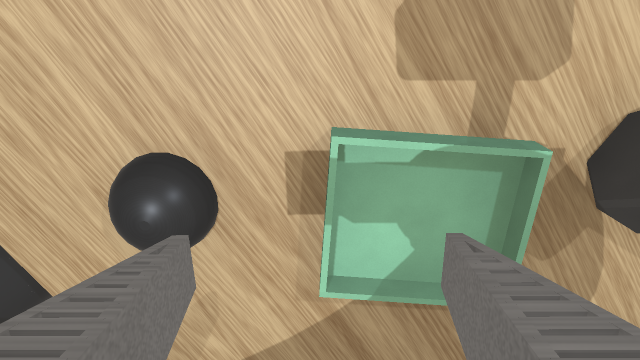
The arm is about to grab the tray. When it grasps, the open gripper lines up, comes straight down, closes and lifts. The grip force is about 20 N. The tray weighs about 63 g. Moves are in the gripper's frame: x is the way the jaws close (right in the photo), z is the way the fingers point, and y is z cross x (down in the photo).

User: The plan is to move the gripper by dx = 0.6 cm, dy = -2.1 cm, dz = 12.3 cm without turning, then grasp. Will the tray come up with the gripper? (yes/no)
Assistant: no

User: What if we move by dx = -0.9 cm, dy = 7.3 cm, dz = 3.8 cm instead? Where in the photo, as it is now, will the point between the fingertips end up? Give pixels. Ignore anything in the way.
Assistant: [302, 358]

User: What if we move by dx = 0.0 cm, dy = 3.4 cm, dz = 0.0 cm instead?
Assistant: [319, 353]

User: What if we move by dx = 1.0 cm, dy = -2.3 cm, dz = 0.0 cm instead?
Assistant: [352, 185]

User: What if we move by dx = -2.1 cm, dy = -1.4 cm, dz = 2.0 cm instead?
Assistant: [253, 189]

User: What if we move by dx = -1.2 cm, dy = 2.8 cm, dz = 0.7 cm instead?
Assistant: [282, 322]

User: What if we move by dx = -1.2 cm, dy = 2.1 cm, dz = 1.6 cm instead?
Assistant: [284, 289]

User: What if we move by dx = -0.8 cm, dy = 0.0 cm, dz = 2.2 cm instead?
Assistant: [295, 225]
